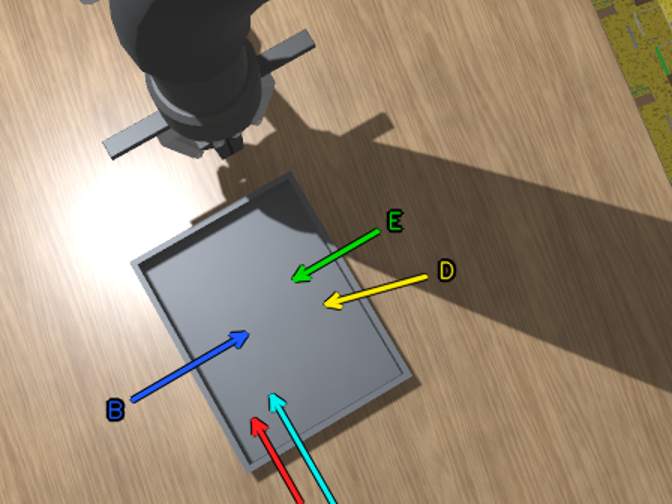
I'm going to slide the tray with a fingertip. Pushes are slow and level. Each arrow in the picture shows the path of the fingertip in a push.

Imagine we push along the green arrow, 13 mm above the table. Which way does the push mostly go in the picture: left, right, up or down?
left

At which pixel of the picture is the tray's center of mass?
(270, 319)

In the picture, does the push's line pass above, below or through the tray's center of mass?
Above it

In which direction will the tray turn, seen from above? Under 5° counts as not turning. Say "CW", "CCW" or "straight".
CCW
